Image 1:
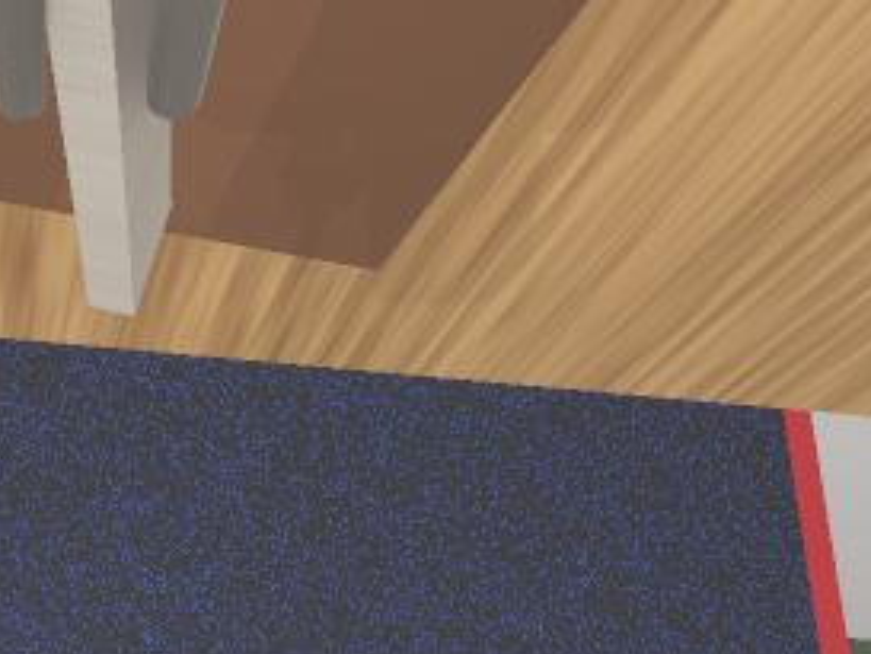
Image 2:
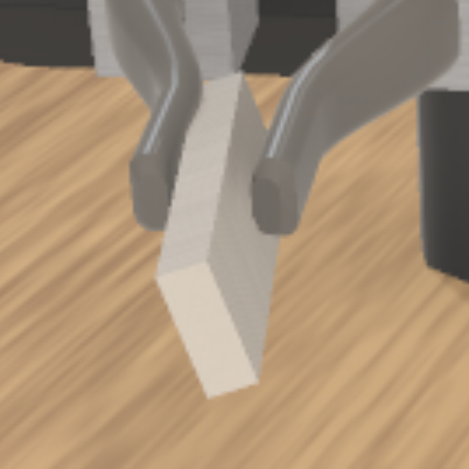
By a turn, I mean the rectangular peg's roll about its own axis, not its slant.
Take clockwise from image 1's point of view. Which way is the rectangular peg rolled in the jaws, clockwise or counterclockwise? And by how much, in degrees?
Clockwise, 18°

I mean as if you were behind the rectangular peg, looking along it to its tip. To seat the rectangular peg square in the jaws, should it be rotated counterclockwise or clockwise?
Counterclockwise

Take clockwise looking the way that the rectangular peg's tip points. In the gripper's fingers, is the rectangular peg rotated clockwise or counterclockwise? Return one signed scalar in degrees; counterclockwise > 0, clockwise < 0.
-18
